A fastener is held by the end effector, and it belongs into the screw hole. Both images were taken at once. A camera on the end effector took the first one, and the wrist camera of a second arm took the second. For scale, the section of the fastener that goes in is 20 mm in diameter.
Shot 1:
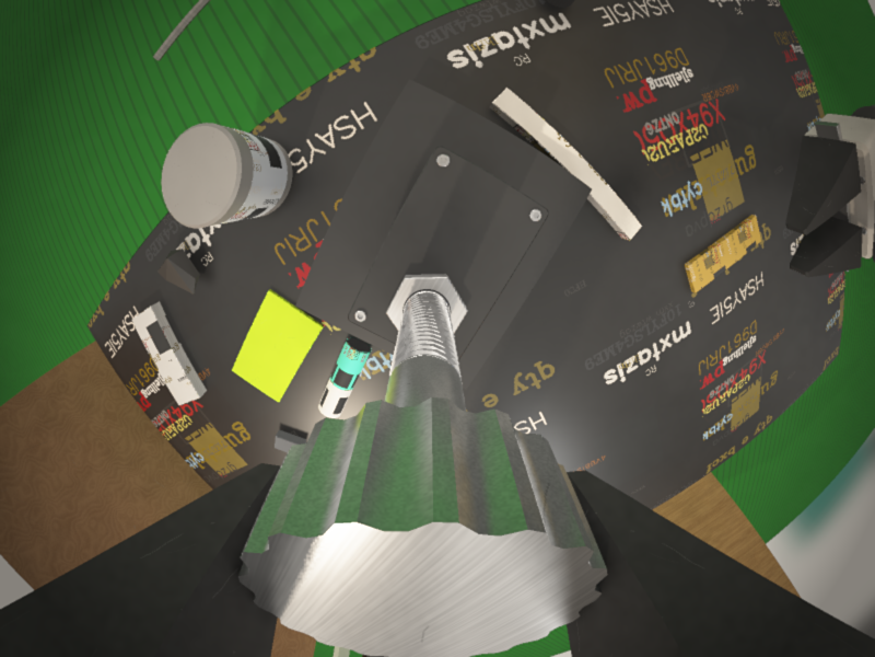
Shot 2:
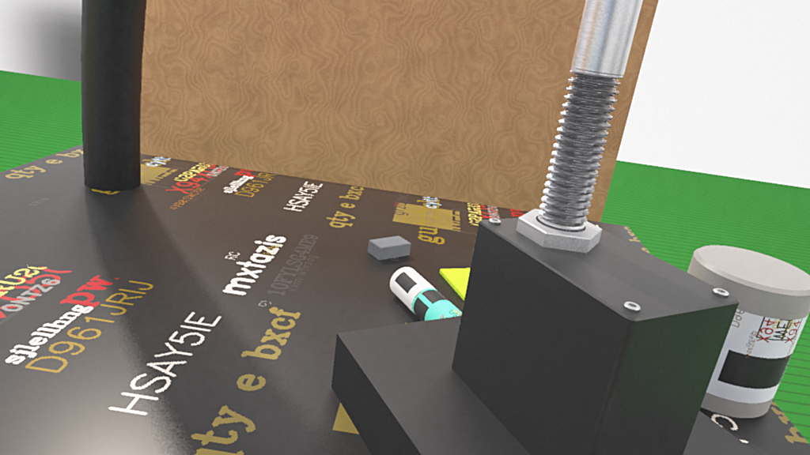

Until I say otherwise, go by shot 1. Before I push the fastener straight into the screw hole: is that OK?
Yes. It's lined up and straight, so push it straight in.
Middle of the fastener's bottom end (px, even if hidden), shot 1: (426,312)
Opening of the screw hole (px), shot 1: (426,312)
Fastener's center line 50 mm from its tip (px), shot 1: (425,367)
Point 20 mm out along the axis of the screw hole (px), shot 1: (426,329)
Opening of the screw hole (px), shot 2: (560,222)
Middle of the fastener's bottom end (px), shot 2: (560,222)
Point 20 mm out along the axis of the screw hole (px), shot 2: (571,176)
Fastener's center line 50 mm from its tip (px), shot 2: (589,101)
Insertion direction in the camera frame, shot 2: [-0.13, 0.93, 0.35]
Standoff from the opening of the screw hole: 0.2 mm
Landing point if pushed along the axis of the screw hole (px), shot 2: (560,222)
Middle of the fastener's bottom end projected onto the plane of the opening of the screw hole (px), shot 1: (426,312)

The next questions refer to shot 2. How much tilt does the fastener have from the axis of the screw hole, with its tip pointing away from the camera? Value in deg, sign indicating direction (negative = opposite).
0
